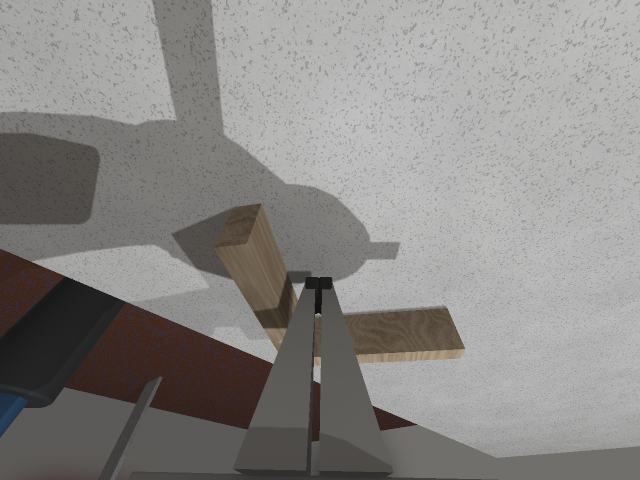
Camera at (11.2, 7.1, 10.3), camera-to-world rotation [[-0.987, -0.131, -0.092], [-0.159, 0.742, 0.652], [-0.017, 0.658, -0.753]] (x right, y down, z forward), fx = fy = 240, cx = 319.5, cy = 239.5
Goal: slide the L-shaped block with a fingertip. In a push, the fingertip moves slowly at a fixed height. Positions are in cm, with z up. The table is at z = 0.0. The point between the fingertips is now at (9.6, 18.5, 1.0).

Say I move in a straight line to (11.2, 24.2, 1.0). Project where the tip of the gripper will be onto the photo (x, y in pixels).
(285, 326)

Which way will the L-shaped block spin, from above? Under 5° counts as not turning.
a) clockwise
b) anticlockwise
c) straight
b

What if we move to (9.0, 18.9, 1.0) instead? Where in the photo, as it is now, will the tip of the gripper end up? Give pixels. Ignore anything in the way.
(327, 286)

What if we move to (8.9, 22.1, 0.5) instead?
(321, 308)

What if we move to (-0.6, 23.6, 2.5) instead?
(443, 356)

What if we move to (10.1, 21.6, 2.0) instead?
(304, 322)

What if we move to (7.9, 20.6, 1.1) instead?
(339, 304)

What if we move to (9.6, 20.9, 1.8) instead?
(313, 314)
